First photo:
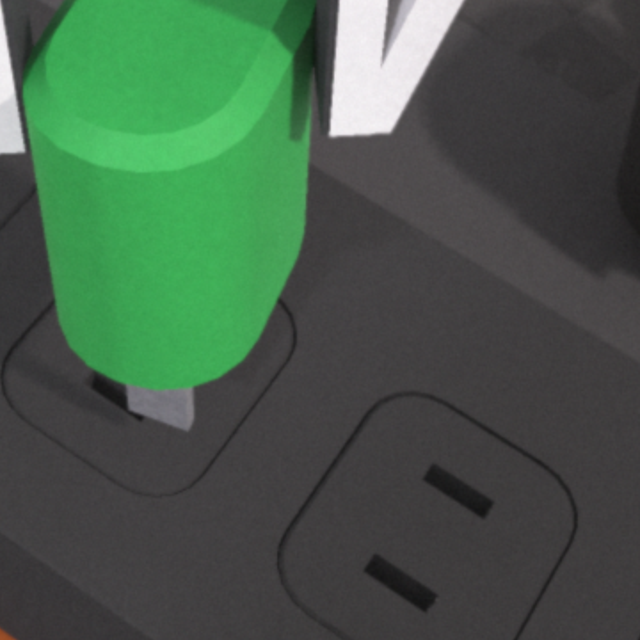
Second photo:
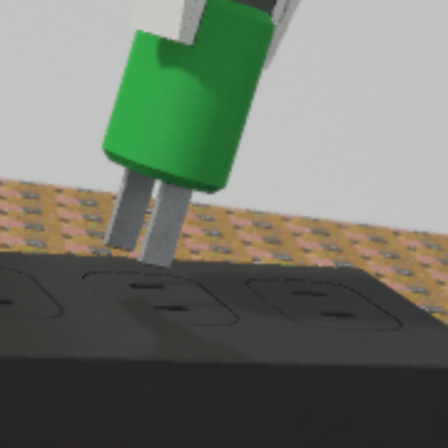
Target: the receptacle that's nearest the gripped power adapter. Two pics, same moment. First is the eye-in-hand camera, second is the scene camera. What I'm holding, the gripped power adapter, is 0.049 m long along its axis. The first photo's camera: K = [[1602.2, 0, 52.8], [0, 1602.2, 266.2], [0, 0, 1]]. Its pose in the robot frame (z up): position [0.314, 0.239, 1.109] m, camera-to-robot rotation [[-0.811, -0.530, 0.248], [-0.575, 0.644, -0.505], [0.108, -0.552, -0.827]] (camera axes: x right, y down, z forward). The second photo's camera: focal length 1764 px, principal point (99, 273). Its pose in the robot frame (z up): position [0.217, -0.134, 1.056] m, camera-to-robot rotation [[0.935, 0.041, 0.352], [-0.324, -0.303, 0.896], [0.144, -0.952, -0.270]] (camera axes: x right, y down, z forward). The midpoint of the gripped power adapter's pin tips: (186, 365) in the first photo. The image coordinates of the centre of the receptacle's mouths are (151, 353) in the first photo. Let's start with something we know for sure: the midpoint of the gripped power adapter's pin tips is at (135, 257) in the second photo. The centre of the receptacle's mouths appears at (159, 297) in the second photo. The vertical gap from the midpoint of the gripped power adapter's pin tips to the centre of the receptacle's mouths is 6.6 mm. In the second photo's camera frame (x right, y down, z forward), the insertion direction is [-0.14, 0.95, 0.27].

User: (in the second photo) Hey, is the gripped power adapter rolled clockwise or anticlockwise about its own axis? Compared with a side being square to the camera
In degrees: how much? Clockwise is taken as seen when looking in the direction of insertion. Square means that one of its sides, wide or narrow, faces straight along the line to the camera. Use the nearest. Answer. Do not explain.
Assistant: 34° anticlockwise
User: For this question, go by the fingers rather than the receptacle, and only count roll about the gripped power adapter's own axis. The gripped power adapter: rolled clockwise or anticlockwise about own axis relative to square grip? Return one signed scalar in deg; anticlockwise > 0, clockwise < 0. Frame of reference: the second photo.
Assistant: -25
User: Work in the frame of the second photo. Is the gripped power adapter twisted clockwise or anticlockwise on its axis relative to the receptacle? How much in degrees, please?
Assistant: 10° anticlockwise
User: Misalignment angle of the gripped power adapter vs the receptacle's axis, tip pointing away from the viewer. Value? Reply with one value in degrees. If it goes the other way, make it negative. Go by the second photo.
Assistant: -9
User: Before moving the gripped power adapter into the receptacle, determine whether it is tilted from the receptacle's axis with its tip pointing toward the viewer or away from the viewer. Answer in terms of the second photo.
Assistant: Toward
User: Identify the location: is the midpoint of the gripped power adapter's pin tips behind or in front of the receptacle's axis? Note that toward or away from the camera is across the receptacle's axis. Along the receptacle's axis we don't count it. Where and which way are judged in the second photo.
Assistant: Behind
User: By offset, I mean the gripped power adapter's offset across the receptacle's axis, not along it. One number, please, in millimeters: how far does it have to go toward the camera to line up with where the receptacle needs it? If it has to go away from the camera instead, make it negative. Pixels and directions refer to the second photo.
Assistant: +0.8 mm
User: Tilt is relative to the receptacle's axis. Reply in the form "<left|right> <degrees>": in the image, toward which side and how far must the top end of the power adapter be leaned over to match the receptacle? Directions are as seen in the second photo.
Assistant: left 8
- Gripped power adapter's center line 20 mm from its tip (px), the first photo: (181, 247)
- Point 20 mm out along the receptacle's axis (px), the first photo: (185, 246)
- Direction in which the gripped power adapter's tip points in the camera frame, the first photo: [0.09, 0.59, 0.81]
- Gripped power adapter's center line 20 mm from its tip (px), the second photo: (166, 153)
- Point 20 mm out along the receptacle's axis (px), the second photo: (176, 193)
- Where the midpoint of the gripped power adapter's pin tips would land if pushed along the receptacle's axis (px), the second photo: (129, 291)
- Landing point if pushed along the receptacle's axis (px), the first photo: (175, 397)
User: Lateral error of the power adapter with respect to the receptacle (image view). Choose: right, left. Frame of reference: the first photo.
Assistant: Right
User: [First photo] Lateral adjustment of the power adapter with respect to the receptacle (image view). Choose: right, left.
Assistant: Left
